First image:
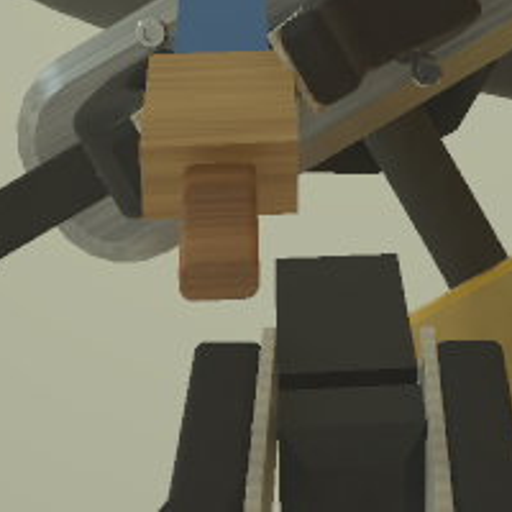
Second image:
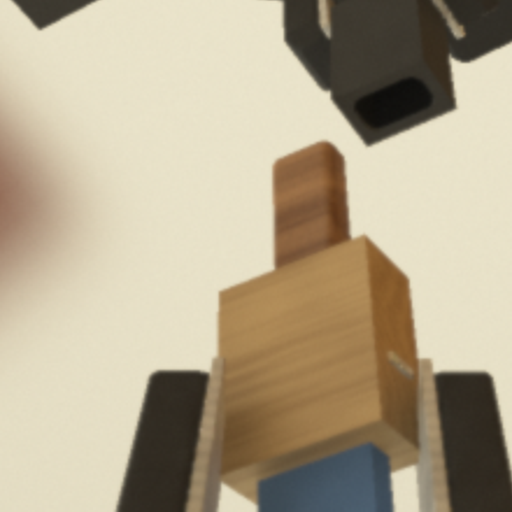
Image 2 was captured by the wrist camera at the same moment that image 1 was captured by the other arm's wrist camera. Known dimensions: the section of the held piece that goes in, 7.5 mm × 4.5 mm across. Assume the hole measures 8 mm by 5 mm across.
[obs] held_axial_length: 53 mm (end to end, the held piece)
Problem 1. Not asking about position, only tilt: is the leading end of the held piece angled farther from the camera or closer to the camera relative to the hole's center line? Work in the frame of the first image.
farther
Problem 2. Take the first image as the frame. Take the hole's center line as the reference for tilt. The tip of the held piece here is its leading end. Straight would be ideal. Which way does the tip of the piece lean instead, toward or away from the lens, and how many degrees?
Away from the lens, 8°
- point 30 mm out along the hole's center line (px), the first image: (321, 138)
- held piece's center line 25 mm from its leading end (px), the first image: (221, 124)
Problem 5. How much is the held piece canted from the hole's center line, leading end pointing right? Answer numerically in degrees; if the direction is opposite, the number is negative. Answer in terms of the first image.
+1
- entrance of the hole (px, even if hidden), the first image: (336, 295)
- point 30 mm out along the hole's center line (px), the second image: (412, 345)
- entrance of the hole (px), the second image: (394, 104)
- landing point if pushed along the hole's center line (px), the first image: (218, 298)
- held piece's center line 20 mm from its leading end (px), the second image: (316, 332)
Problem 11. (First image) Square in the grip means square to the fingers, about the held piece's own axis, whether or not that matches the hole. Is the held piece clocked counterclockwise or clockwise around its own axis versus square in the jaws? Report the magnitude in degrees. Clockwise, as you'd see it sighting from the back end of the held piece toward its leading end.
31 degrees counterclockwise
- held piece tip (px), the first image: (219, 281)
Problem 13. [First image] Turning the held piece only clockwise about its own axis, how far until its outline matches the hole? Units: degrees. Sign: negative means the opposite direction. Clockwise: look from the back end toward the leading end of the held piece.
0
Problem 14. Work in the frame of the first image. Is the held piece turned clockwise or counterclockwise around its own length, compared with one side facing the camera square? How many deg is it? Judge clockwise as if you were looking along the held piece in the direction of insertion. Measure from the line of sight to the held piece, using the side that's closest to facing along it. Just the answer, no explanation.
2 degrees clockwise
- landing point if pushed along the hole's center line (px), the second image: (308, 143)
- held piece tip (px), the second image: (308, 160)
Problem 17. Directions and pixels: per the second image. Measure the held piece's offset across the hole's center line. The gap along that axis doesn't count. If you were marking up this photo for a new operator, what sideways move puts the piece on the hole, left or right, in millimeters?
Right, 9.4 mm
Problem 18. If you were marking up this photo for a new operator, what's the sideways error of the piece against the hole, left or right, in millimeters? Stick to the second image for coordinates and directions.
Left, 9.4 mm
